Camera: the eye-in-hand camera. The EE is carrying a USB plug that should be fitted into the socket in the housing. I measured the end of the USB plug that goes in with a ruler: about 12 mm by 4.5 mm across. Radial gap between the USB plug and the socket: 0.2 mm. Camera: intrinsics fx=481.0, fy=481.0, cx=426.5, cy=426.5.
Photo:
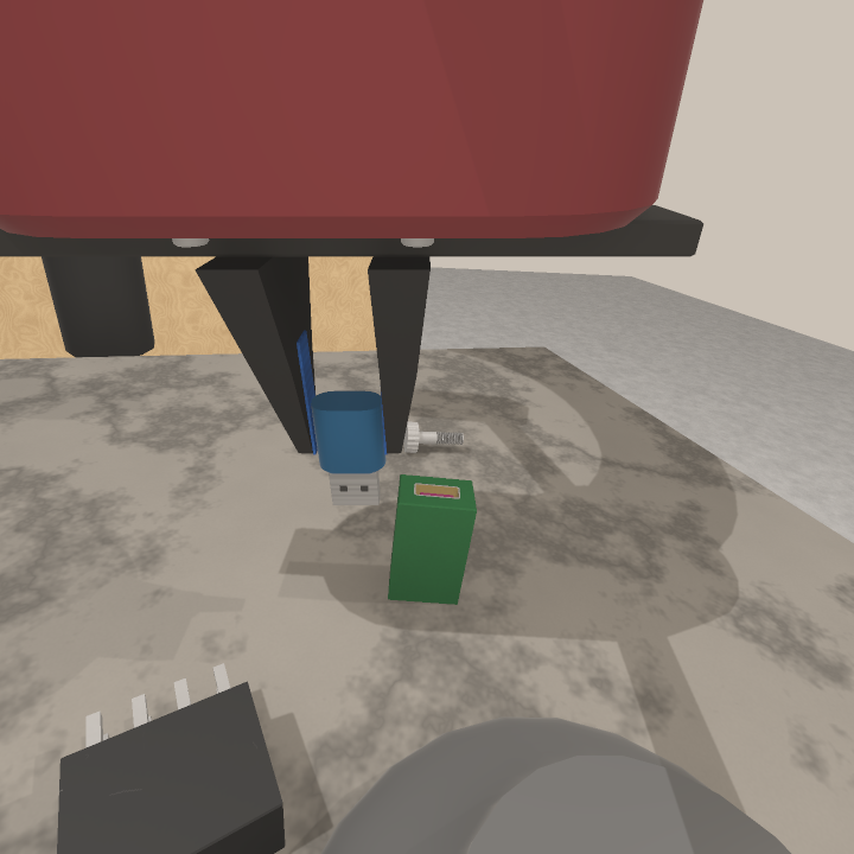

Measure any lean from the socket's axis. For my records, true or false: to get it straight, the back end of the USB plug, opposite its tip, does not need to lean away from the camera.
False
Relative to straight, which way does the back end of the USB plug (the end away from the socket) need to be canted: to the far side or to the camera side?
Far side
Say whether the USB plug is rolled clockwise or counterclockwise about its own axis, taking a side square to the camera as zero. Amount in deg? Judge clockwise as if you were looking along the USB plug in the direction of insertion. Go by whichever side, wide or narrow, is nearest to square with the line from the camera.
Clockwise, 11 degrees
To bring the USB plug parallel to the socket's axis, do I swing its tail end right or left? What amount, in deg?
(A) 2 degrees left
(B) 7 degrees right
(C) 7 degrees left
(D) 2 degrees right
B
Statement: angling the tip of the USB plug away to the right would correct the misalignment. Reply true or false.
false
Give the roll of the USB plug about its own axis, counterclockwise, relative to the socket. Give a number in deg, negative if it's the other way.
0
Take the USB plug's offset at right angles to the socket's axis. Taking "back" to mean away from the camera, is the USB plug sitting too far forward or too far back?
too far forward
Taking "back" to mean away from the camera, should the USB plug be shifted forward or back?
back
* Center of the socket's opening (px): (437, 491)
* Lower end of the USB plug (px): (356, 500)
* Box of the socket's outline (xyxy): [415, 484, 459, 498]
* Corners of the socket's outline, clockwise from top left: (415, 484), (458, 487), (459, 498), (415, 494)
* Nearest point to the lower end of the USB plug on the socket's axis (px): (438, 483)
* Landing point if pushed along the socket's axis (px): (356, 507)
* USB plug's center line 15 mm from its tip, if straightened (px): (359, 451)
